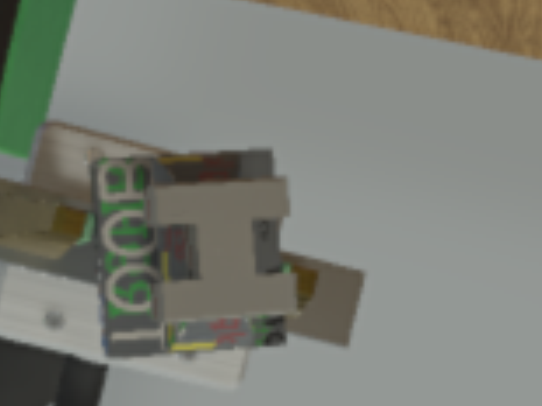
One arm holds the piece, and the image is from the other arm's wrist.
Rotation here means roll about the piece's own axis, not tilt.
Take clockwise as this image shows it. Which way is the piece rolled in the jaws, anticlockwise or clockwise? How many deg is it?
anticlockwise, 18°
